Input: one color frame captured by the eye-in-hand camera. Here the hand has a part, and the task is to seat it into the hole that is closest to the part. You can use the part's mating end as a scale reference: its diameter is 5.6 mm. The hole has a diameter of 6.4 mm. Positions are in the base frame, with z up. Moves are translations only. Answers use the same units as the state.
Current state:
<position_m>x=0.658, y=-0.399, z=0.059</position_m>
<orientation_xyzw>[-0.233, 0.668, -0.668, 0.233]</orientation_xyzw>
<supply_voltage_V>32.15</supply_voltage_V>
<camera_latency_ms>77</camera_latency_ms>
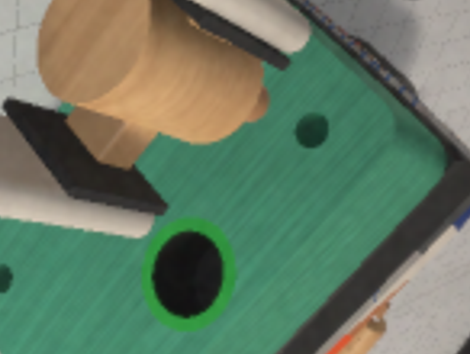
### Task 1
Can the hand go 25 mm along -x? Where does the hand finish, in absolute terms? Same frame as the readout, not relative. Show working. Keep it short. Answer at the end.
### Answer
Now at x=0.658, y=-0.399, z=0.059
Move by x=-0.025, y=0.000, z=0.000
x: 0.658 - 0.025 = 0.633
y: -0.399 + 0.000 = -0.399
z: 0.059 + 0.000 = 0.059
=> x=0.633, y=-0.399, z=0.059
